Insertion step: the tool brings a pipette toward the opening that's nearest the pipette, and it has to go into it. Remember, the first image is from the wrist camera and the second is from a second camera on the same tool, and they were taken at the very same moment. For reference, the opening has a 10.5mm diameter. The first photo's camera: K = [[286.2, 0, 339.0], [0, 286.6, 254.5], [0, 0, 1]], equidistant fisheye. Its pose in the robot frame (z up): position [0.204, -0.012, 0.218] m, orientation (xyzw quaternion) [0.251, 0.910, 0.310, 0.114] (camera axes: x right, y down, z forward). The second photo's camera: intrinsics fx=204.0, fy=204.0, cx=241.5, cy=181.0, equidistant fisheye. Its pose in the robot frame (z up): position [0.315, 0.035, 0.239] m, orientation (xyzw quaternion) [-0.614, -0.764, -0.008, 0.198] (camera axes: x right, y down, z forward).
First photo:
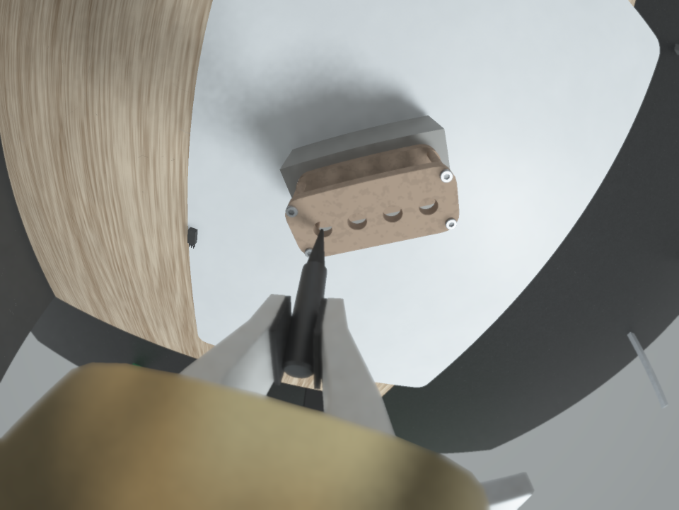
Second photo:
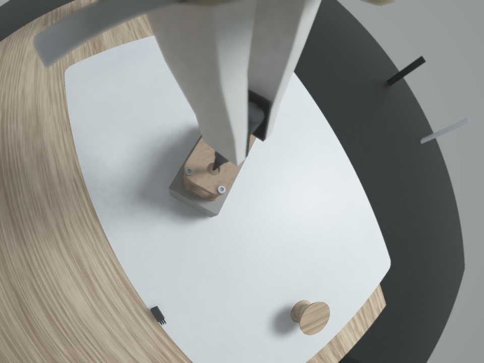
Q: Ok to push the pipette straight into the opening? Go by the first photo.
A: Yes. It's lined up and straight, so push it straight in.
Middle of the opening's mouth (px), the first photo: [322, 229]
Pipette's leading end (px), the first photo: [322, 230]
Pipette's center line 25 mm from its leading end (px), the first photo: [316, 259]
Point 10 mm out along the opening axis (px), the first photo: [320, 240]
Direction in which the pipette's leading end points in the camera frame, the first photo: [0.05, -0.62, 0.78]
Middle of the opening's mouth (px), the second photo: [213, 169]
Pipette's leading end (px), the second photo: [213, 169]
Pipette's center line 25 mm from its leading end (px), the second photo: [220, 158]
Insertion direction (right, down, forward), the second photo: [-0.31, 0.23, 0.92]
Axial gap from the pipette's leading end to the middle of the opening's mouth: 0 mm
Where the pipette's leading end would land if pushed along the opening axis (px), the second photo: [213, 169]
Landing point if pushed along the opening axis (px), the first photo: [322, 230]
